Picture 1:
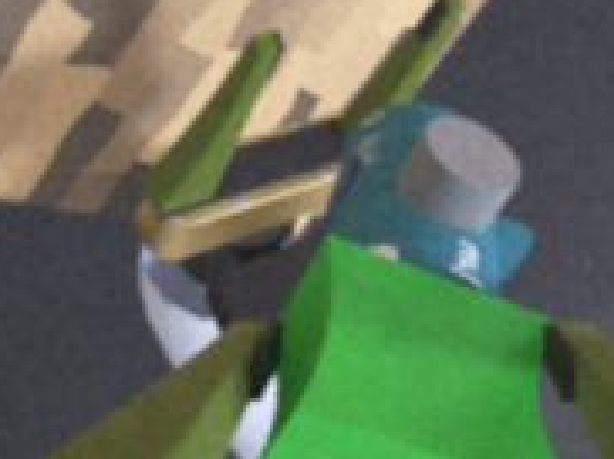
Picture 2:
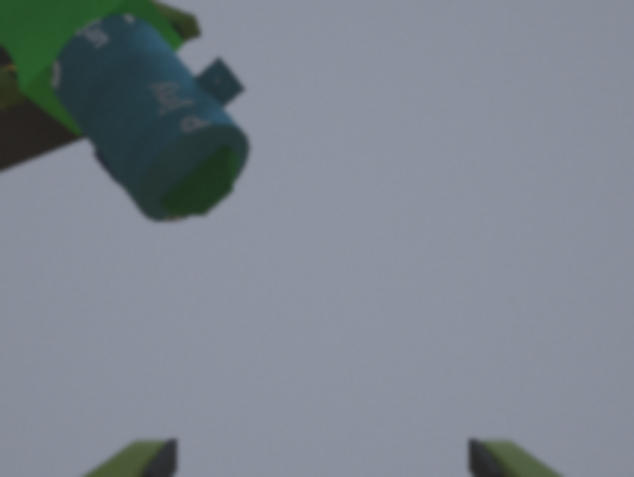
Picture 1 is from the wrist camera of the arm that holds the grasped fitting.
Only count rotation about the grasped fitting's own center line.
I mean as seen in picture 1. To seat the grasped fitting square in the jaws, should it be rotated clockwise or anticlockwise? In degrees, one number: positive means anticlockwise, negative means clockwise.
26

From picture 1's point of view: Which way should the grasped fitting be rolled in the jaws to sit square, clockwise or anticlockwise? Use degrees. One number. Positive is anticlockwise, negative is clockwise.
26

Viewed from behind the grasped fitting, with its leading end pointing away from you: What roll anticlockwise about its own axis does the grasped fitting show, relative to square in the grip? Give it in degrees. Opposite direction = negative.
-26

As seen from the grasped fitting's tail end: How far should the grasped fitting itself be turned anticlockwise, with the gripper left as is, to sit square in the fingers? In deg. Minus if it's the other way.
26
